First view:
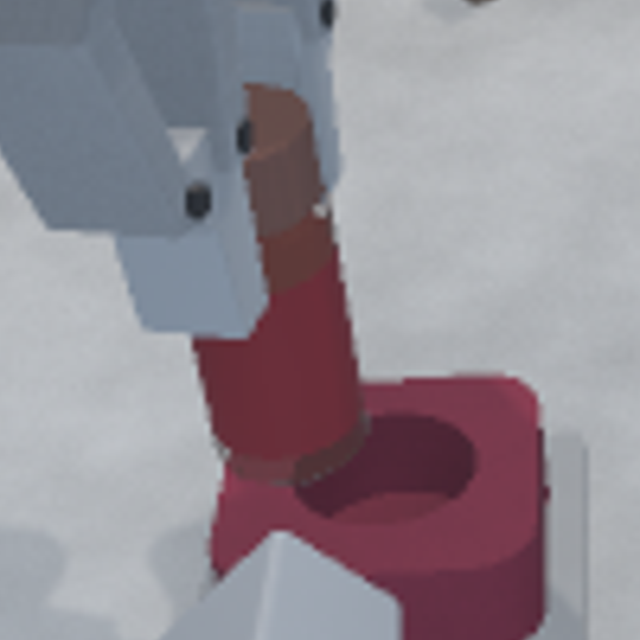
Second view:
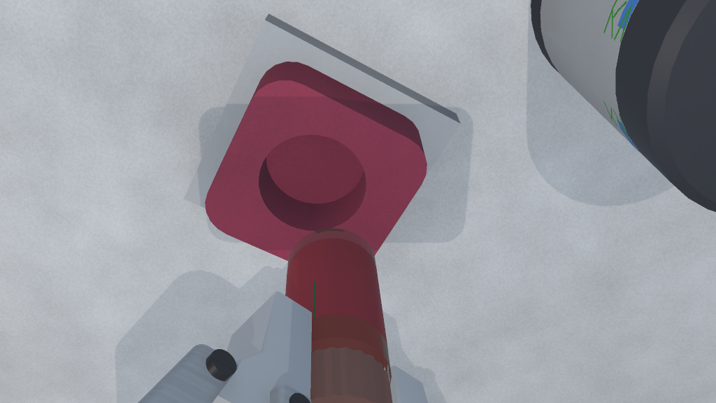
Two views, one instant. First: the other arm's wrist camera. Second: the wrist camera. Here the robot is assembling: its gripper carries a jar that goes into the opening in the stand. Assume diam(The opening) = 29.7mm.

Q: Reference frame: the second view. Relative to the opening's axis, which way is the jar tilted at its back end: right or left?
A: Right
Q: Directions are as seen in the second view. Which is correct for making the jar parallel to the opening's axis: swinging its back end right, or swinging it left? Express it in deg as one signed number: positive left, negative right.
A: 3
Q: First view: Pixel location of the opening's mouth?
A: [384, 467]
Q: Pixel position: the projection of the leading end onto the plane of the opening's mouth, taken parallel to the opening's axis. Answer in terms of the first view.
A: [307, 518]
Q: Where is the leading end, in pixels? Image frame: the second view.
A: [331, 260]
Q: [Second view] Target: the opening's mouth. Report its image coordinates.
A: [312, 184]
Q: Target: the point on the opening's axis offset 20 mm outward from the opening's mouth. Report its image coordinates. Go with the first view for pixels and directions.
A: [367, 363]
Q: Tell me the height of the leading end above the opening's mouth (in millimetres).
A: 14 mm
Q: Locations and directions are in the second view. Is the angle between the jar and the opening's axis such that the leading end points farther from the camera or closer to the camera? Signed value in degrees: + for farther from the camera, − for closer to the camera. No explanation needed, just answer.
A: -1
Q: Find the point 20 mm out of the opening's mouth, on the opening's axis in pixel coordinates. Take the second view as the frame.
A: [307, 221]
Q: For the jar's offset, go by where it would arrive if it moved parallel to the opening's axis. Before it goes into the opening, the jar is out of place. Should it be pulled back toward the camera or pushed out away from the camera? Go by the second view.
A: Pulled back
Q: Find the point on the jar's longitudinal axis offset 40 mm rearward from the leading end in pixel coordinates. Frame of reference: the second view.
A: [335, 371]
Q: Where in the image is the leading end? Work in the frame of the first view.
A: [293, 443]
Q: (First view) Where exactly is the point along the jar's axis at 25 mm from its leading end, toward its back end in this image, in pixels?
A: [267, 309]
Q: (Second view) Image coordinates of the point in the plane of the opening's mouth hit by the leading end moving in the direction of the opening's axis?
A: [333, 232]
